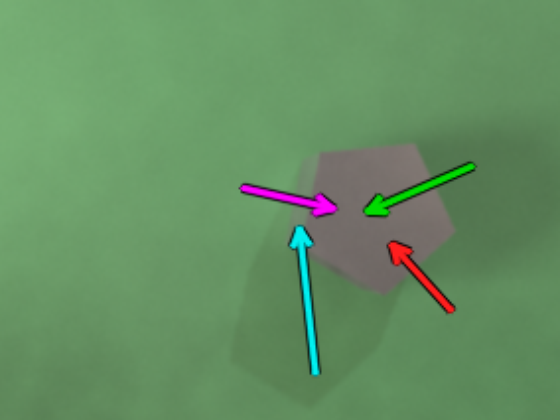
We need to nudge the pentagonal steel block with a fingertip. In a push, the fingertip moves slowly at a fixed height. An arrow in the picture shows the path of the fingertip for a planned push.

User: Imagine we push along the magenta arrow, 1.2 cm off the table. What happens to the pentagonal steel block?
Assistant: It slides along with almost no turn.
